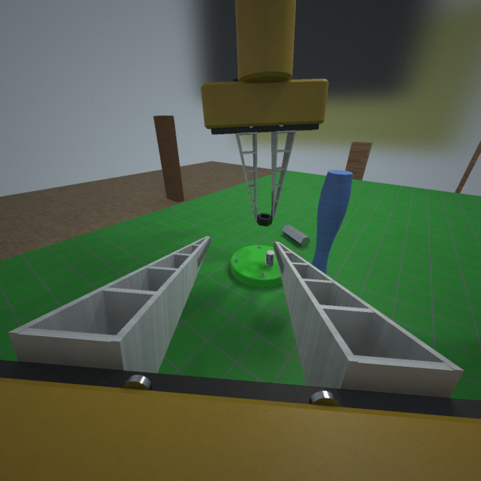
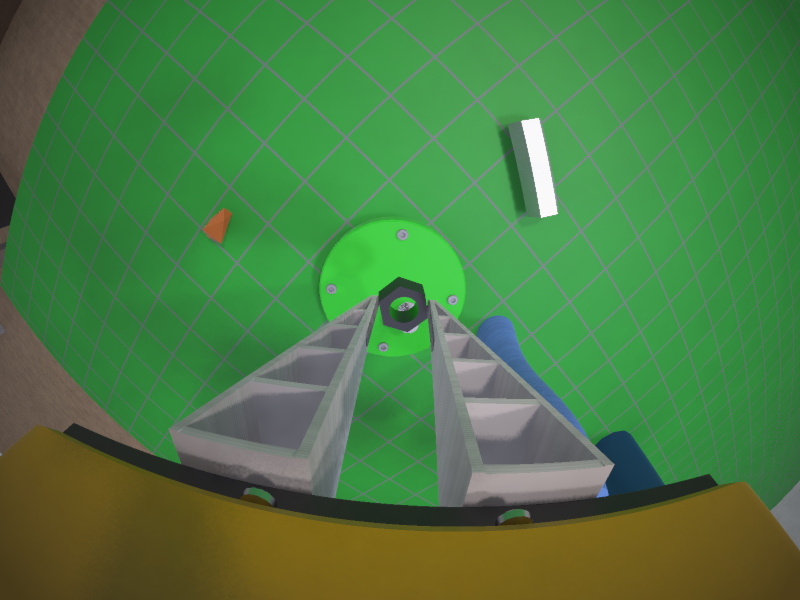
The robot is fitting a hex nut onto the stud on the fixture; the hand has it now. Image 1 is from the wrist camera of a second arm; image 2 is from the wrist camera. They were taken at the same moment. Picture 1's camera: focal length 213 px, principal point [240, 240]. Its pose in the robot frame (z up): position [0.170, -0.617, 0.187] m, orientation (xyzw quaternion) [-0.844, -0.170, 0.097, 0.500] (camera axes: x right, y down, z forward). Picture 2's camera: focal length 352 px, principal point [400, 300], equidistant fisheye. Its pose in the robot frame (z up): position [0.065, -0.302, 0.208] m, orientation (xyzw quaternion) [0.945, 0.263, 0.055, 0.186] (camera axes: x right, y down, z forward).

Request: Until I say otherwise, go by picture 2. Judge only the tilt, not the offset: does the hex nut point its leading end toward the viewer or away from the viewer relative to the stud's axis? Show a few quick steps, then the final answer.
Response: If it were straight, the hex nut would be seen about 22° from end-on
It's seen about 27° from end-on
Its rear end leans 27 - 22 = 5° away from the viewer, so its leading end points toward the viewer
=> Toward
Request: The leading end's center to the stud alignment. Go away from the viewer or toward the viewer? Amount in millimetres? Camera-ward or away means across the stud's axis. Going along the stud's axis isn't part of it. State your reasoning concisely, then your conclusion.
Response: Picture 2: leading end at [402, 299], stud at [408, 324]
Picture 1: leading end at [263, 222], stud at [270, 252]
Let g be the gap along the axis, d the offset away from picture 2's camera, and s the offset to the right in picture 2
s ≈ -2.5 mm
In picture 2 it looks -11.3 mm out along the axis: 0.44 g + 0.9 d + 0.01 s = -11.3
In picture 1 it looks 40.4 mm out along the axis: 0.85 g - 0.49 d + 0.19 s = 40.4
Solving: g = 31.9 mm, d = -28.1 mm
=> 28.1 mm away
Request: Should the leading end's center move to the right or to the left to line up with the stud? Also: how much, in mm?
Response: 2.5 mm right
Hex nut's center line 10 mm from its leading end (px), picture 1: [264, 216]
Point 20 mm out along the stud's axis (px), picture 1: [271, 239]
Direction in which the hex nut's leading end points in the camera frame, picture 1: [-0.07, 0.83, 0.55]
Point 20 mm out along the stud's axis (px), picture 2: [409, 342]
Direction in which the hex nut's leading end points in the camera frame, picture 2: [-0.06, -0.46, 0.89]
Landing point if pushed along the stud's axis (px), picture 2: [401, 276]
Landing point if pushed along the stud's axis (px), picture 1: [262, 242]
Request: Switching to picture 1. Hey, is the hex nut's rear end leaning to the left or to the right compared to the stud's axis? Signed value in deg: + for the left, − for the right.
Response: -4
